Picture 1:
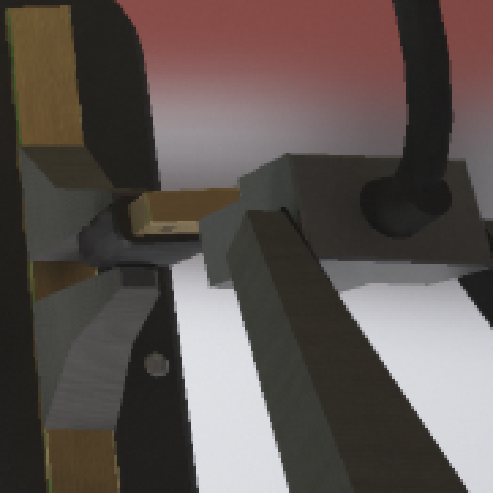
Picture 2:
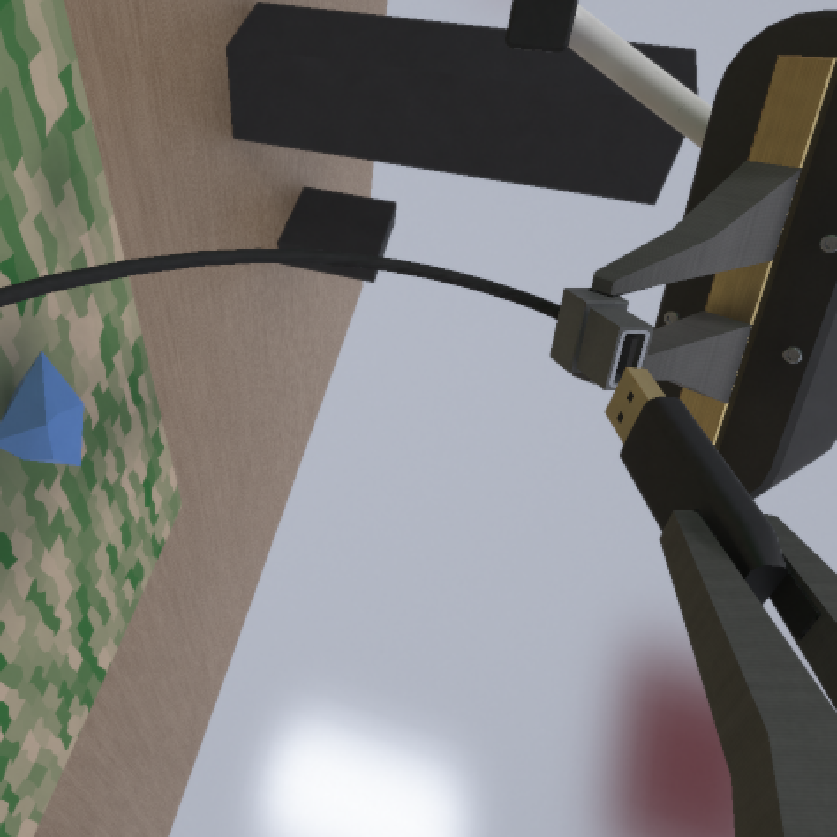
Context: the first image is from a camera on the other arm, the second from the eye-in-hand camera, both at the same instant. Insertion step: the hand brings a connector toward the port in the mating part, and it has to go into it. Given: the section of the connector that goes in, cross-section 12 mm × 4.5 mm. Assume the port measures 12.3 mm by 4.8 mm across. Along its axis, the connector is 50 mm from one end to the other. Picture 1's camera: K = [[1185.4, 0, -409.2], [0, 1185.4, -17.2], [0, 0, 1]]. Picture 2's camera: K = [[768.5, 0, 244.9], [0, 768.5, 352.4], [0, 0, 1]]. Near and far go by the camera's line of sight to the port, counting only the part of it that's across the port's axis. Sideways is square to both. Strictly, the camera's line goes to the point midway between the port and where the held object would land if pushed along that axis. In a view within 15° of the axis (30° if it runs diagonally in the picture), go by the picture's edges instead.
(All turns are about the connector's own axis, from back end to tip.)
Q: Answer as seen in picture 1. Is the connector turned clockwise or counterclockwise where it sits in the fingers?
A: counterclockwise
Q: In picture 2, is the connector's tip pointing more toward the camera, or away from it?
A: away
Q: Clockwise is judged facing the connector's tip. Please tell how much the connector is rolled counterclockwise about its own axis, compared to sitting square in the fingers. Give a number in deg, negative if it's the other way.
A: +3
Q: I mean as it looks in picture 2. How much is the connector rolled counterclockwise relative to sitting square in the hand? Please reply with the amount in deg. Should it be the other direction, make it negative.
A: -3
